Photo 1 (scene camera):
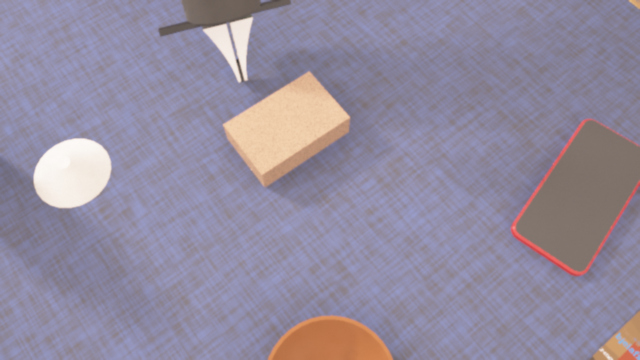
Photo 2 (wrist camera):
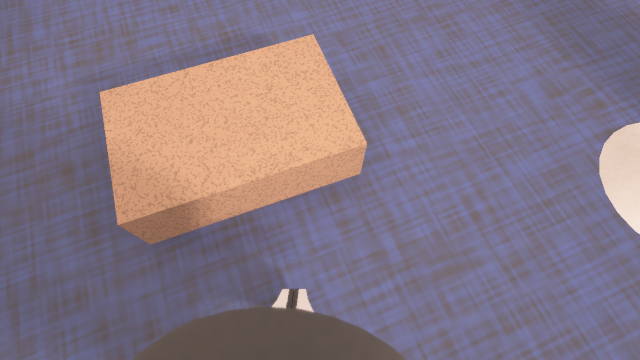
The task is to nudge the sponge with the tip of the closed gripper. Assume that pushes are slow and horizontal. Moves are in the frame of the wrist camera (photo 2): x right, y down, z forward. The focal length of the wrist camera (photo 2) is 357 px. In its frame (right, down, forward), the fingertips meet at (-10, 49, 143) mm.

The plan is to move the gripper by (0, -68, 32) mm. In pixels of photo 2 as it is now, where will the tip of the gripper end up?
(298, 141)

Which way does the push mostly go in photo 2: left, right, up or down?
up

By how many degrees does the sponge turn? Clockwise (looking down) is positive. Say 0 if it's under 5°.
-24
